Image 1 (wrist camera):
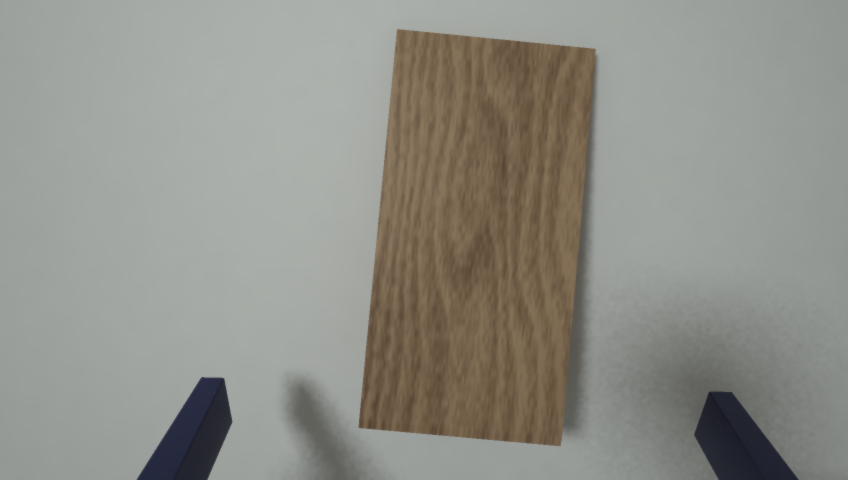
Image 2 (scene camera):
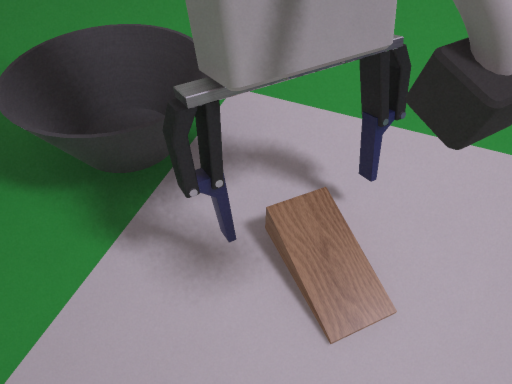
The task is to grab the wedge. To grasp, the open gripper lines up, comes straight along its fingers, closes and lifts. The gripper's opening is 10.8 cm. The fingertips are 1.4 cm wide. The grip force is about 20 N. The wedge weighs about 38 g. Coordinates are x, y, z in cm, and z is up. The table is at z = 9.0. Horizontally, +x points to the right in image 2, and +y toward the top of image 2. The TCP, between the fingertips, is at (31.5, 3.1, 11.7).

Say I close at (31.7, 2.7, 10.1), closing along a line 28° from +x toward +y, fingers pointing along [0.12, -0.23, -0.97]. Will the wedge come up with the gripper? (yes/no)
yes
